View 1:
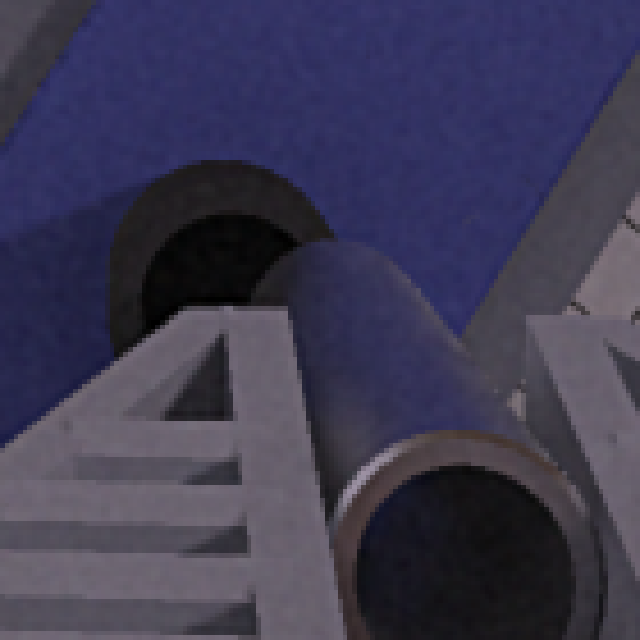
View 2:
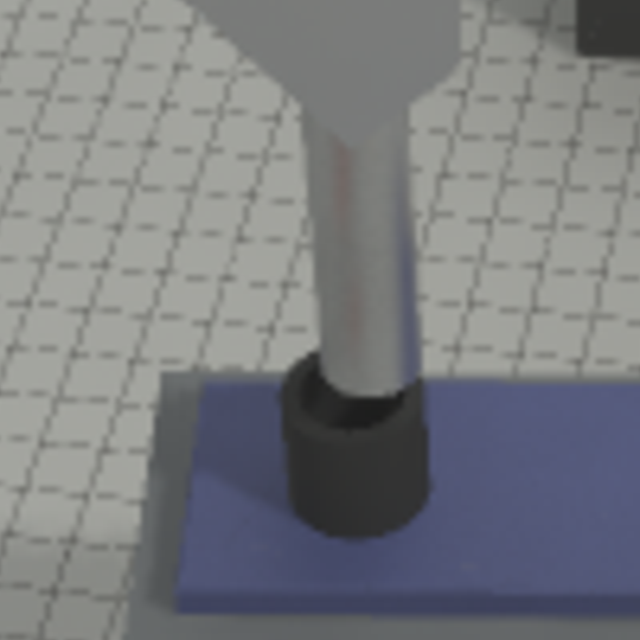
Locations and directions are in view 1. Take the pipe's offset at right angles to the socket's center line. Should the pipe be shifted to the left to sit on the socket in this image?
Yes
